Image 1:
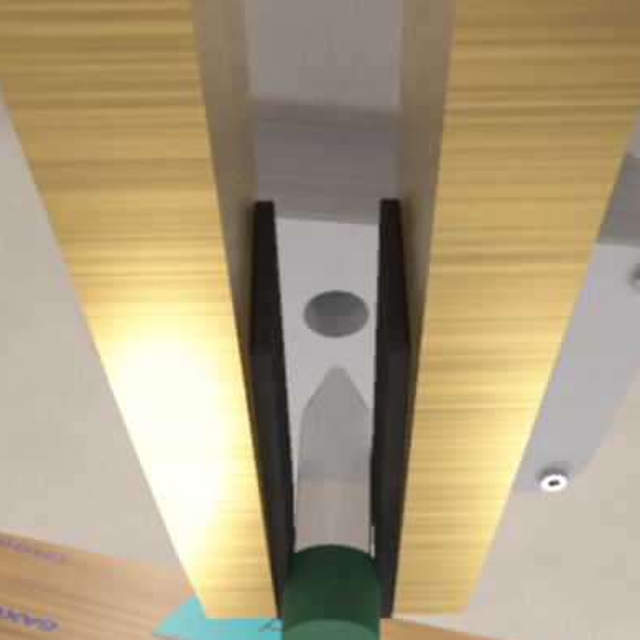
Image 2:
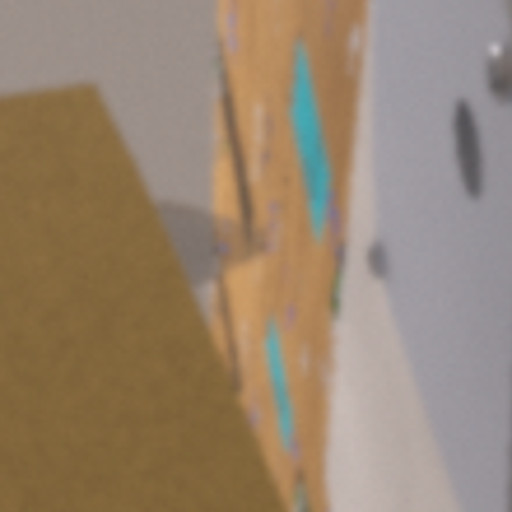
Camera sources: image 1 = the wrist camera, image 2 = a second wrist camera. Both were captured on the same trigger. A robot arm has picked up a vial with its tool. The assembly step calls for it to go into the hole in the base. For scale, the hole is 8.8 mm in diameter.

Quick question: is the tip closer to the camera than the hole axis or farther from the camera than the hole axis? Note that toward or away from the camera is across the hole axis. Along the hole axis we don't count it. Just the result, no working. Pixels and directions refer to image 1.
closer
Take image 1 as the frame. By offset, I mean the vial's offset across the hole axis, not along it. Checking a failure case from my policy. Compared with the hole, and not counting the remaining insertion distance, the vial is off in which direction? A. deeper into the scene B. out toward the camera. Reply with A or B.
B
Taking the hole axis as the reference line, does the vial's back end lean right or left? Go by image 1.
left
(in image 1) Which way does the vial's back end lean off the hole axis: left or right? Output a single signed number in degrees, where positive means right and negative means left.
-2
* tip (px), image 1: (337, 371)
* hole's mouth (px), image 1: (336, 314)
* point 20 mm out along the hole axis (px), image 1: (339, 432)
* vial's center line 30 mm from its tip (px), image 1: (331, 599)
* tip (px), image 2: (262, 240)
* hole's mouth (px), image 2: (468, 150)
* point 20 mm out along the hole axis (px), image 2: (232, 181)
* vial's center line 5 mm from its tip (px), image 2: (200, 246)
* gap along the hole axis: 19.0 mm
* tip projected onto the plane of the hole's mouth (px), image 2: (501, 209)
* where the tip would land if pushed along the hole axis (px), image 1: (335, 257)
